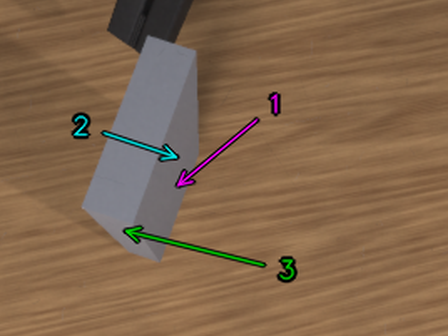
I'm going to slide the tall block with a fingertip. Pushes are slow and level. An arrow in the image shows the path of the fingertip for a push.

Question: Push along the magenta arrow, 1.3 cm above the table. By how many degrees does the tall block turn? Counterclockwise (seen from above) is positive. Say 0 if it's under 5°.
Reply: 14
